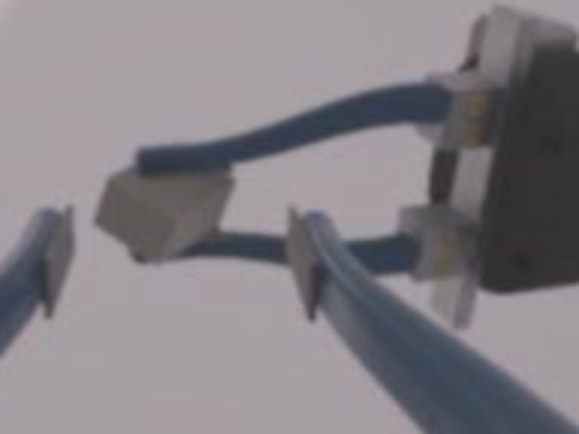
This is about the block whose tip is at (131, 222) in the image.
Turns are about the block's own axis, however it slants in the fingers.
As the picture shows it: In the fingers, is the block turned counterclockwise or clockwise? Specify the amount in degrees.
13.6° clockwise
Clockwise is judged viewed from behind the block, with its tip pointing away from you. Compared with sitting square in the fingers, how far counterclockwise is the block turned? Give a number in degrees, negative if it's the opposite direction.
13.6
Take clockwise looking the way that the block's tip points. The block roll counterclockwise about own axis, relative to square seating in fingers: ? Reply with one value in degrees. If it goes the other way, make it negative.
13.6
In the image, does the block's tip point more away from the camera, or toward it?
Toward
